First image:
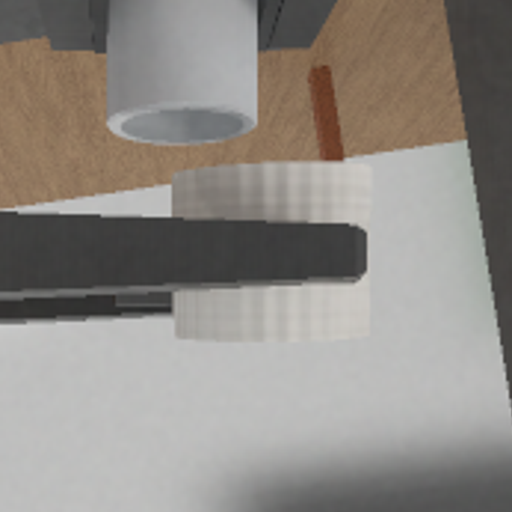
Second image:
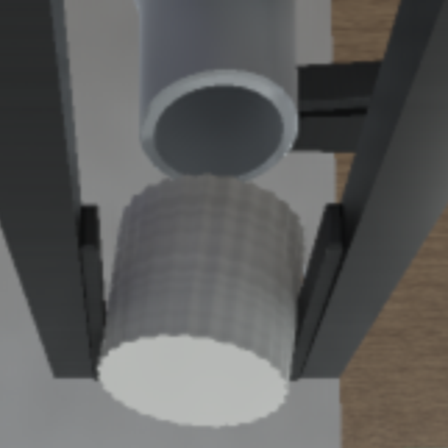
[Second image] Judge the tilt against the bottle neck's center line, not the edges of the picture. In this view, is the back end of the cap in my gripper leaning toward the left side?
Yes

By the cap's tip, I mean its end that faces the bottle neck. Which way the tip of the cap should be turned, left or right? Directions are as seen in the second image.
It should be turned to the left.

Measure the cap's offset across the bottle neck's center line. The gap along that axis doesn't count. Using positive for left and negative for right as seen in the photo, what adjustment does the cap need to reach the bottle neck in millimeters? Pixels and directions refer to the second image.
-1 mm

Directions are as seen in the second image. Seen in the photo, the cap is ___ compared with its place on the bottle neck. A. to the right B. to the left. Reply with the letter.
B

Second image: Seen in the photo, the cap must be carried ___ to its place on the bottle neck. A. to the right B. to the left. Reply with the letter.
A

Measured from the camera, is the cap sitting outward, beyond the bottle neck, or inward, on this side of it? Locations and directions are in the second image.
Outward
